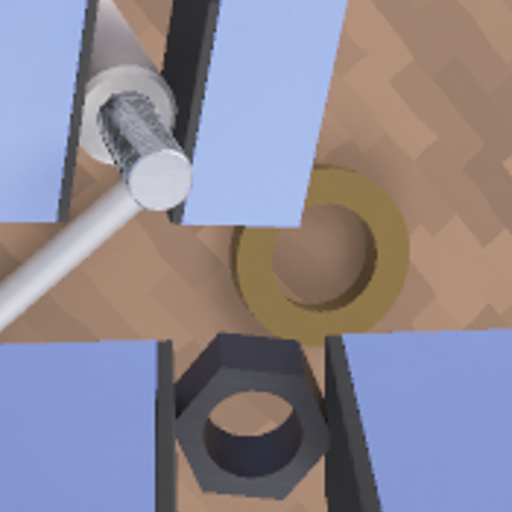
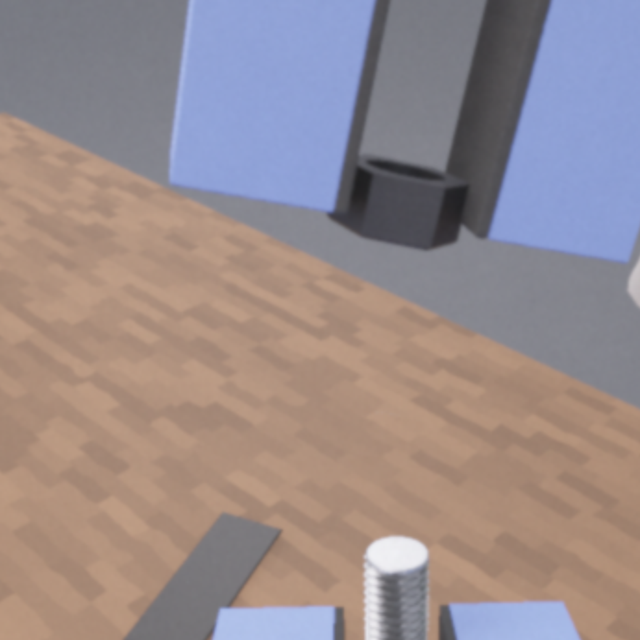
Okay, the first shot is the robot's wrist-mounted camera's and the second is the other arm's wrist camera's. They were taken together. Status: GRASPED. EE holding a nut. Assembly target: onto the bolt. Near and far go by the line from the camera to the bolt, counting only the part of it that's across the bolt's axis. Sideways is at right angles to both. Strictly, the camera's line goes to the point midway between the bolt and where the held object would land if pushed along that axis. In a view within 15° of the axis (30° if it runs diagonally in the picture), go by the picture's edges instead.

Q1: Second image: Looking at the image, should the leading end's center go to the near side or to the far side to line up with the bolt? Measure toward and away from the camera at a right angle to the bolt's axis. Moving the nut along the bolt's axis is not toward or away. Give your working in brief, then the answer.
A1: The second image: leading end at [391, 231], bolt at [397, 553]
The first image: leading end at [248, 394], bolt at [161, 181]
Let g be the gap along the axis, d the offset away from the second image's camera, and s the offset to the right in the second image
s ≈ -0.6 mm
In the second image it looks 26.4 mm out along the axis: 0.84 g + 0.54 d = 26.4
In the first image it looks -1.9 mm across the axis (right is positive): -0.6 d - 0.8 s = -1.9
Solving: g = 28.9 mm, d = 4.0 mm
Answer: near side
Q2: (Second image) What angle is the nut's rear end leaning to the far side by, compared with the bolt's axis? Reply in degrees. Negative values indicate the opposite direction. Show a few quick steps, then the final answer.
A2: If it were straight, the nut would be seen about 77° from end-on
It's seen about 78° from end-on
Its rear end leans 78 - 77 = 1° to the far side, so its leading end points to the near side
Answer: 1
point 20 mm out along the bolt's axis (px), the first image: [219, 286]
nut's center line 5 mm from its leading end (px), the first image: [252, 434]
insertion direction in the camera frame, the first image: [-0.25, -0.32, 0.91]
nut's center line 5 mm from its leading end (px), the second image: [405, 171]
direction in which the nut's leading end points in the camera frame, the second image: [-0.20, 0.89, 0.41]
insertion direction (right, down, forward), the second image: [0.02, 0.90, 0.43]
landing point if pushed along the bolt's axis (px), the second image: [391, 530]
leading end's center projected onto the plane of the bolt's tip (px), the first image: [159, 223]
